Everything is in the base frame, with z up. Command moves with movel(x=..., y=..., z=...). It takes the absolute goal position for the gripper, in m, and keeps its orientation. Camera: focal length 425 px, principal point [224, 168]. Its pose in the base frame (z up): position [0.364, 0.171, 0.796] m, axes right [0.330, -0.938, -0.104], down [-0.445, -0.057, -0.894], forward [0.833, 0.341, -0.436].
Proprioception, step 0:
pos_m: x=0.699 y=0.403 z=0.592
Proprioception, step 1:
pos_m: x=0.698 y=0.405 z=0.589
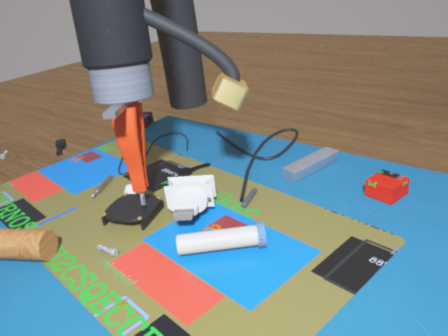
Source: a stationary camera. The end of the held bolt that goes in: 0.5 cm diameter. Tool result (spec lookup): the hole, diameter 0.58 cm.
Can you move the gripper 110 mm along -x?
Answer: movel(x=0.588, y=0.405, z=0.589)
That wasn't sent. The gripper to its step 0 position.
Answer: movel(x=0.699, y=0.403, z=0.592)
